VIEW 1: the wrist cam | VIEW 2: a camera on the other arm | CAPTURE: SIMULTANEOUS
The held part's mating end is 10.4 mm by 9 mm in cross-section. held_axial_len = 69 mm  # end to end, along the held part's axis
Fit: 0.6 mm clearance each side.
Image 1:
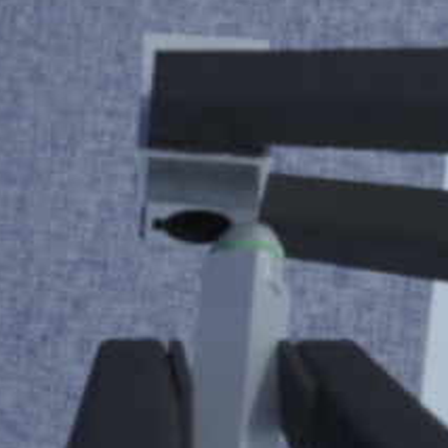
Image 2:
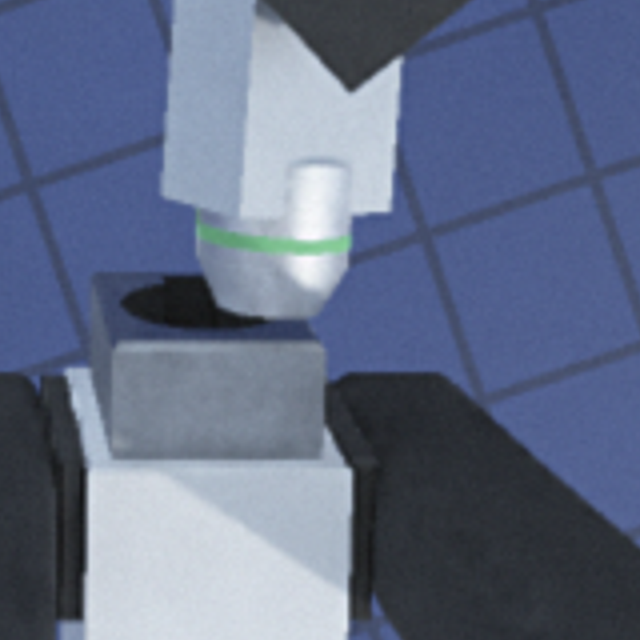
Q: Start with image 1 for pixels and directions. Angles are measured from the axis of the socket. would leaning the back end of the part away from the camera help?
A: yes
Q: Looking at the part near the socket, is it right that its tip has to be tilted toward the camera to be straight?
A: Yes
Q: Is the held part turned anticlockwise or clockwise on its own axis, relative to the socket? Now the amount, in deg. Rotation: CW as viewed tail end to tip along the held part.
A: anticlockwise, 30°
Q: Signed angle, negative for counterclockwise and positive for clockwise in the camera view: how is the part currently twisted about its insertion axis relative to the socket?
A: -30°
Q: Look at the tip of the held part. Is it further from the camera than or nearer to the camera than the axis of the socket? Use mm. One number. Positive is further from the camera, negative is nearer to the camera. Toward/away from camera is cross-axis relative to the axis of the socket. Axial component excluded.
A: -2
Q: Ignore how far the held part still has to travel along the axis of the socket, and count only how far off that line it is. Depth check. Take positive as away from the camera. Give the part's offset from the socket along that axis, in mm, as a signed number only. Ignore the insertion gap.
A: -2
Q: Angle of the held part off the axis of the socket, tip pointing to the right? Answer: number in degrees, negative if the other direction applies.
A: 5
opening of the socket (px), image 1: [198, 227]
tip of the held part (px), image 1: [251, 233]
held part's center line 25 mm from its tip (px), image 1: [236, 401]
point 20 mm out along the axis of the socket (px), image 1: [195, 359]
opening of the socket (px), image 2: [201, 305]
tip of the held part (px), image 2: [268, 306]
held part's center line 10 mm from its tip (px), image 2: [279, 141]
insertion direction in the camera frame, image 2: [0.00, 0.99, 0.16]
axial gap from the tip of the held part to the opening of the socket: 2 mm
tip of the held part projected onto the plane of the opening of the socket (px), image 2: [267, 341]
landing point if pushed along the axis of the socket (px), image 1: [251, 220]
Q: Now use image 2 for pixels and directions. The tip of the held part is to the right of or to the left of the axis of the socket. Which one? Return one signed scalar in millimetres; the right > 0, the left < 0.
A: 4
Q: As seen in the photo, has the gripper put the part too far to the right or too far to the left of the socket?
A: It has put it too far to the right.
